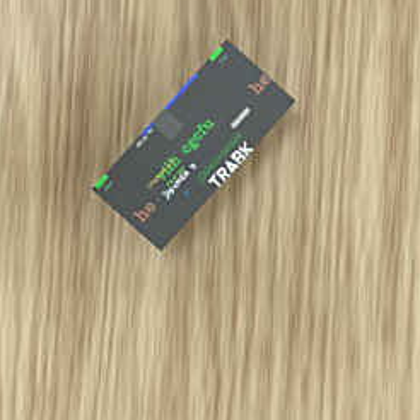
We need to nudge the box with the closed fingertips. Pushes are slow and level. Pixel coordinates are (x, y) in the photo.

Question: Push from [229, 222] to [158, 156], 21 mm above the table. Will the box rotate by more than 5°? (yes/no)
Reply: yes
